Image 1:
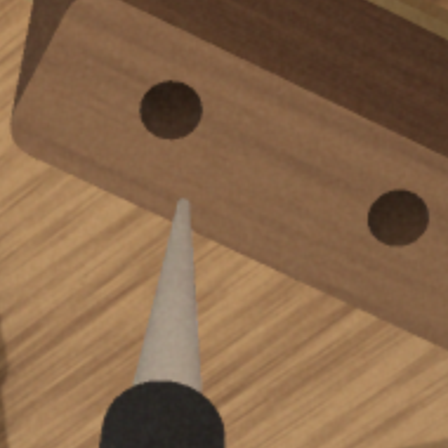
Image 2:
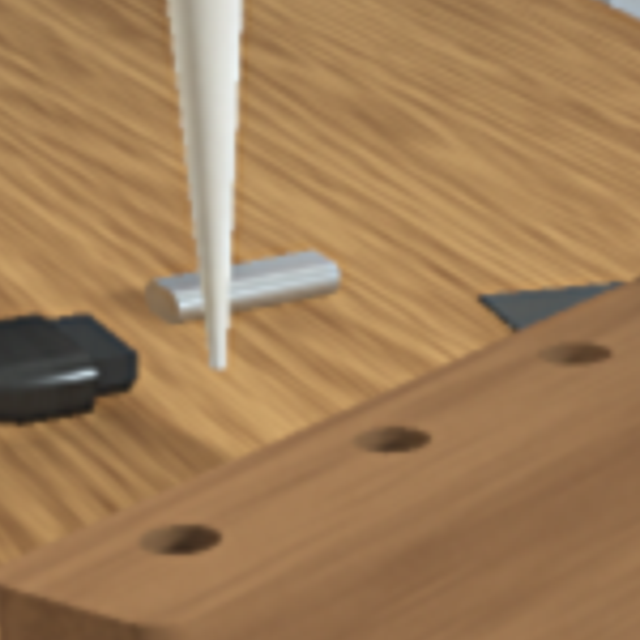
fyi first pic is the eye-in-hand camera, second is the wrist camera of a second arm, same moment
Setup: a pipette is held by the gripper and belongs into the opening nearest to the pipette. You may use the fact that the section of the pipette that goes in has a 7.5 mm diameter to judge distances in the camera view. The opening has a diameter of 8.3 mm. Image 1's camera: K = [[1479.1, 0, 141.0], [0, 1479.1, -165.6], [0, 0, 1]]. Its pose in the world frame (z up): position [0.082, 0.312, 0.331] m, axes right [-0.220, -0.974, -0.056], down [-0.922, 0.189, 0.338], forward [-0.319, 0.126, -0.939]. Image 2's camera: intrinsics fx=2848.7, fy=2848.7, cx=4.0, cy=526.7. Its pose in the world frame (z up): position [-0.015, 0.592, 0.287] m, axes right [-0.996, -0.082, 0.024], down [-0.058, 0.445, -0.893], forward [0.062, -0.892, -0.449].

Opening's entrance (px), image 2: (179, 539)
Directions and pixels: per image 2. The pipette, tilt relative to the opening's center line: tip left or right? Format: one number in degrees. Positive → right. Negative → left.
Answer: -1.1
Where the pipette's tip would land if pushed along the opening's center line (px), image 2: (227, 537)
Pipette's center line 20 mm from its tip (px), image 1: (175, 295)
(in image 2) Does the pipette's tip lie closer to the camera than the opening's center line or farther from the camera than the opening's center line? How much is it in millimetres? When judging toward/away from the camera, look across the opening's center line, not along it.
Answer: 0.2 mm closer
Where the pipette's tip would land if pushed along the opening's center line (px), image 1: (178, 143)
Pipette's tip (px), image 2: (217, 366)
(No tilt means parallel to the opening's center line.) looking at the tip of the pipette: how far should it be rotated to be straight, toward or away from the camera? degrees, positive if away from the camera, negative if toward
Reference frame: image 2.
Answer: -5.2°
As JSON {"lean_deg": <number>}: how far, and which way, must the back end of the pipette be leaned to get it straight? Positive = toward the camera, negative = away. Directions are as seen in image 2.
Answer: {"lean_deg": -5.2}
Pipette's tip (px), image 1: (183, 204)
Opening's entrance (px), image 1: (171, 110)
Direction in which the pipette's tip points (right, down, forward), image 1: [0.07, -0.25, 0.96]
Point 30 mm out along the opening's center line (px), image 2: (160, 246)
